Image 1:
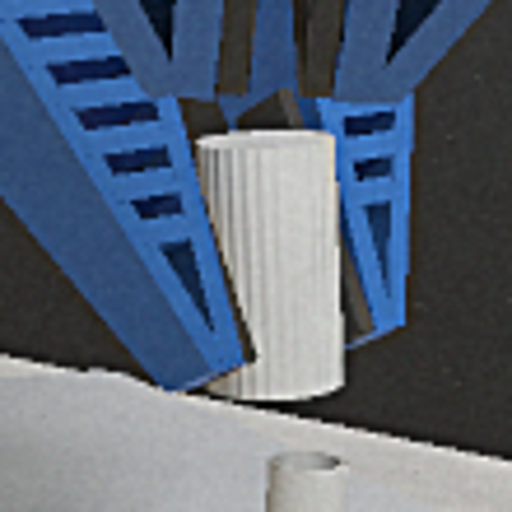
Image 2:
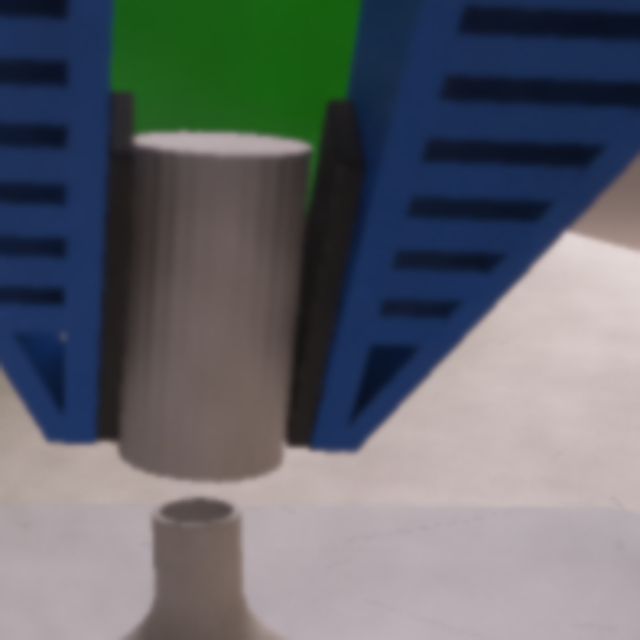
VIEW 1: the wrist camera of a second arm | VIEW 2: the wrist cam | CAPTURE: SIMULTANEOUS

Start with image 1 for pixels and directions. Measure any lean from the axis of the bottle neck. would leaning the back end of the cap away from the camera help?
yes
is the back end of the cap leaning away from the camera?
no
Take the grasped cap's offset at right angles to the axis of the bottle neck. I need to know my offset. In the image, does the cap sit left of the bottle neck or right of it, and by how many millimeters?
Left of it, 4.5 mm
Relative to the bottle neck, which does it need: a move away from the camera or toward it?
toward
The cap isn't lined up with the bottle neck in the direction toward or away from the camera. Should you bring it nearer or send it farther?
Nearer
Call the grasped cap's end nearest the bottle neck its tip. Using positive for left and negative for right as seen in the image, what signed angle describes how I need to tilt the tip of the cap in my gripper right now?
4.4°
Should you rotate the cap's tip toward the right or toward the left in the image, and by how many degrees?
Toward the left, 4.4°
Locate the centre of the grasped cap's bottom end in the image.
[274, 383]
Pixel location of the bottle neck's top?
[308, 460]
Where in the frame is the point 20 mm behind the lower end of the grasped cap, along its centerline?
[268, 226]
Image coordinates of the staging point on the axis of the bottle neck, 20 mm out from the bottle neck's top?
[314, 301]
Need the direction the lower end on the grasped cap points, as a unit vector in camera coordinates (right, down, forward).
[0.05, 0.98, 0.20]
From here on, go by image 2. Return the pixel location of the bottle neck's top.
[196, 510]
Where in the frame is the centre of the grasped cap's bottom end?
[200, 454]
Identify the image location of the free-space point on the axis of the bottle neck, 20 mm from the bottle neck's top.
[191, 330]
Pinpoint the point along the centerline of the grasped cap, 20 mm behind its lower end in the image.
[212, 259]
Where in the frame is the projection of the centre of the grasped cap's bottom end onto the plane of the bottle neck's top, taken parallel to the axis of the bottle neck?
[202, 531]
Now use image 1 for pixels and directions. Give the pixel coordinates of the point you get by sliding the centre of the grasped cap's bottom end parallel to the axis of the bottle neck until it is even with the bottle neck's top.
[272, 449]
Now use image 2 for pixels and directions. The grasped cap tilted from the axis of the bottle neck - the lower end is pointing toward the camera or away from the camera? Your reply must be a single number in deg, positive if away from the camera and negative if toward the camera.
0.7
